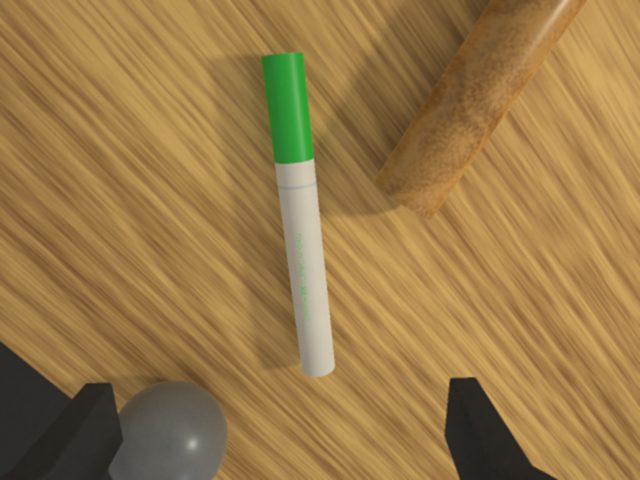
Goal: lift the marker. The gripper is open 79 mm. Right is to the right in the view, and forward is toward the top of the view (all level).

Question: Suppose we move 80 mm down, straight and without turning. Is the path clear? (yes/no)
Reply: yes
